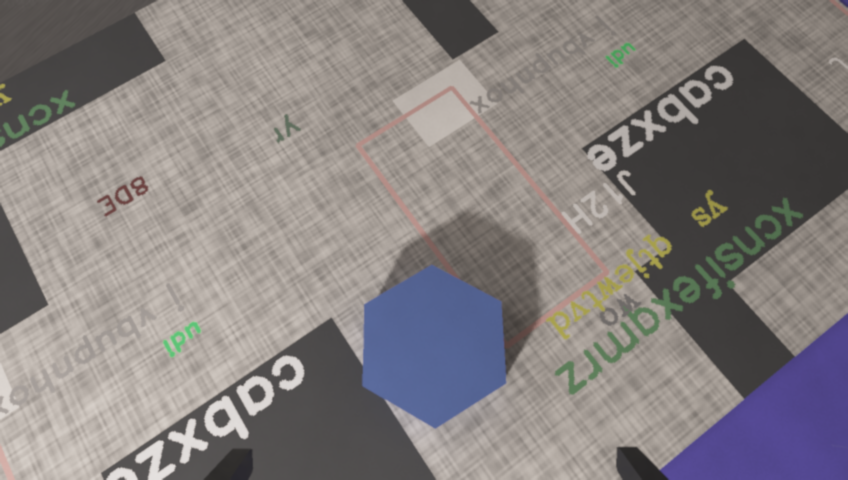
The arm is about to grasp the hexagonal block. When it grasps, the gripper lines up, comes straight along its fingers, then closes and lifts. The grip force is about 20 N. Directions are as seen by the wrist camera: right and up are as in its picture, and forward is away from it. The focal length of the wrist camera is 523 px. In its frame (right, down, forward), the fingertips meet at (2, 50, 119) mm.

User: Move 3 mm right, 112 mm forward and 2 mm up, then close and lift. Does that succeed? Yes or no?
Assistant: Yes
